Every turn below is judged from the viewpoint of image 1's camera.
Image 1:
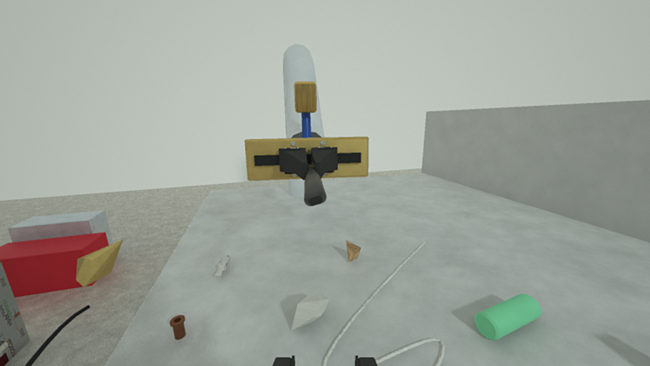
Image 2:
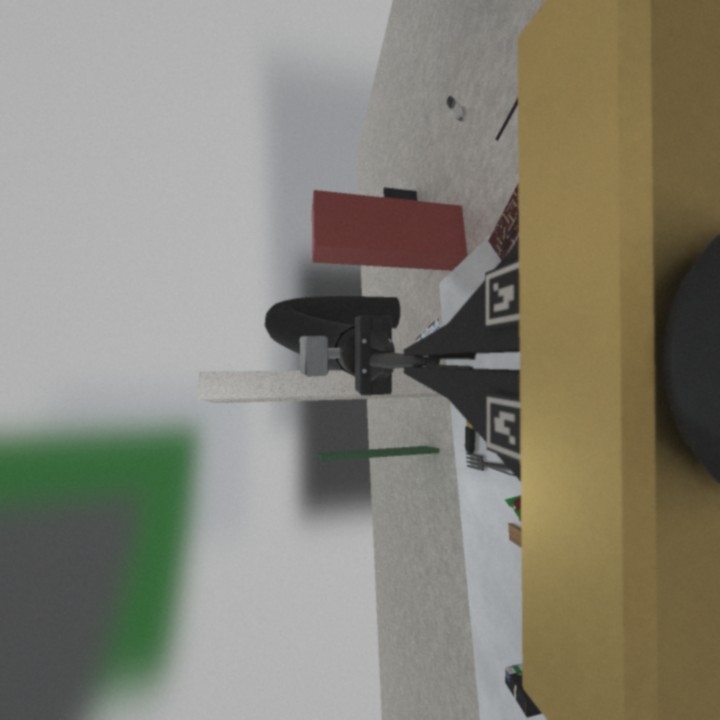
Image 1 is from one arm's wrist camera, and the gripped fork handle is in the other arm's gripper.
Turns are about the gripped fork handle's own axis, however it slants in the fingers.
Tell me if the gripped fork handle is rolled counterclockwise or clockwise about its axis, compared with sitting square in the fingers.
Counterclockwise
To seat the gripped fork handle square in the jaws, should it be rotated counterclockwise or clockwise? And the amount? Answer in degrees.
14° clockwise
